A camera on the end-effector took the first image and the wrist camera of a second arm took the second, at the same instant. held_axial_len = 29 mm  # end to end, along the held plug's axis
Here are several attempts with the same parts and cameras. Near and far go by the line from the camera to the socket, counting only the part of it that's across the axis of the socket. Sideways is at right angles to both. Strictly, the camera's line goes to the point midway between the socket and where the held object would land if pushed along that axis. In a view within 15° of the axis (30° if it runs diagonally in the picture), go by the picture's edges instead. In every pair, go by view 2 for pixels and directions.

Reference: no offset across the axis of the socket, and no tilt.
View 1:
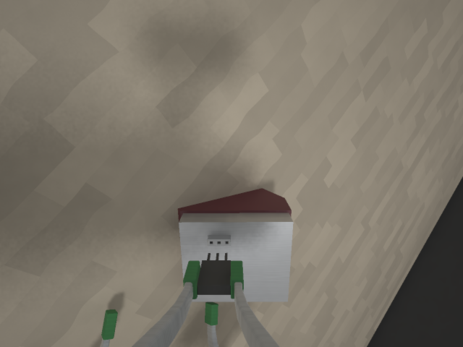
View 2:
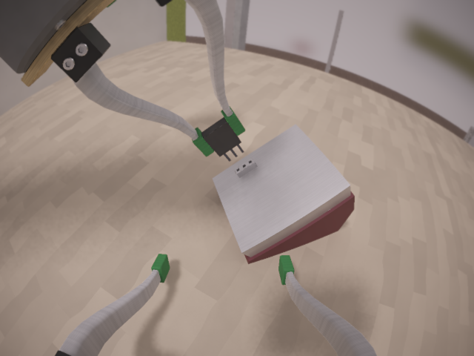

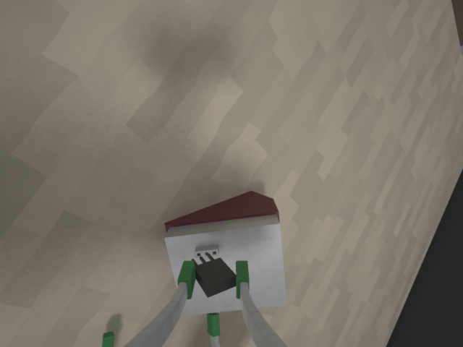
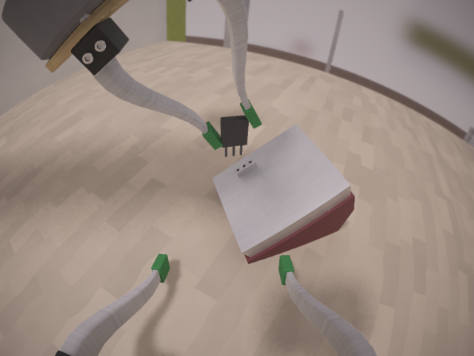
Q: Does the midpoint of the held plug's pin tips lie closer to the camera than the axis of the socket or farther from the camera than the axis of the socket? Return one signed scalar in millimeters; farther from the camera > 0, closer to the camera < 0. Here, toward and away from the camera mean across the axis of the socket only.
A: +4.7

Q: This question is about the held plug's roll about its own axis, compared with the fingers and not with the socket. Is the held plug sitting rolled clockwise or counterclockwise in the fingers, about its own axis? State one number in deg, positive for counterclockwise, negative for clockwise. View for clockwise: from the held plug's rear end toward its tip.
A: +0.9
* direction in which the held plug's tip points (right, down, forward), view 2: [-0.03, 0.69, 0.73]

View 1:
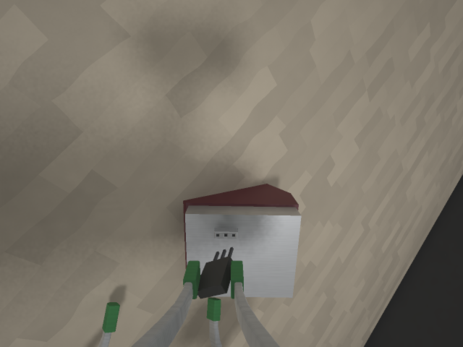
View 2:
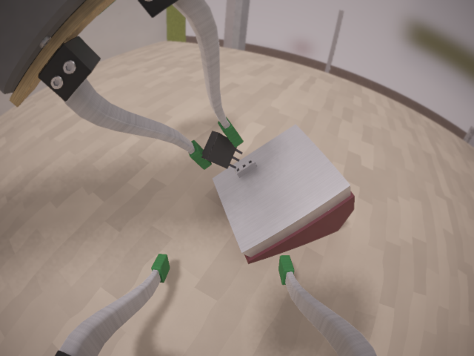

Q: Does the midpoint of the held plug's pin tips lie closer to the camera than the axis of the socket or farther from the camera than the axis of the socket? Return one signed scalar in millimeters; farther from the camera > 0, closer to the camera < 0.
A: -3.4

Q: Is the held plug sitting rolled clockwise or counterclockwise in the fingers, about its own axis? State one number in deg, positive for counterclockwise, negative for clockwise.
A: +30.1
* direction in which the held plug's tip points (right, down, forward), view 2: [0.55, 0.23, 0.80]
